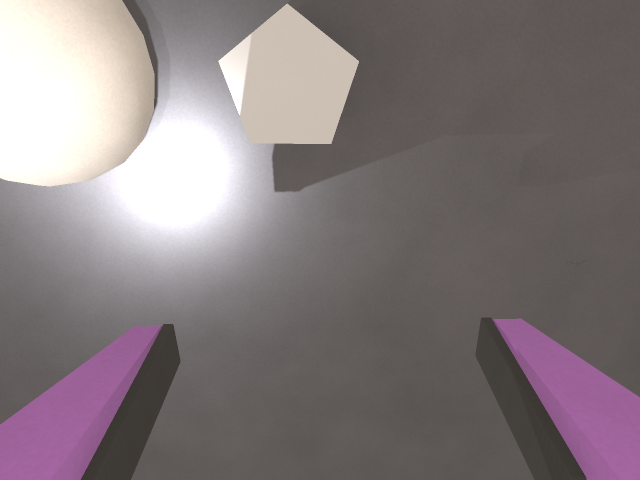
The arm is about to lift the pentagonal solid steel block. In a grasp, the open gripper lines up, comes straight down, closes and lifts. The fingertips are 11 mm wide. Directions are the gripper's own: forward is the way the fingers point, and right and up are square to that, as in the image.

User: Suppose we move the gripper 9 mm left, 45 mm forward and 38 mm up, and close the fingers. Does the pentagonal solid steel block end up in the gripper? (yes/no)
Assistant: yes
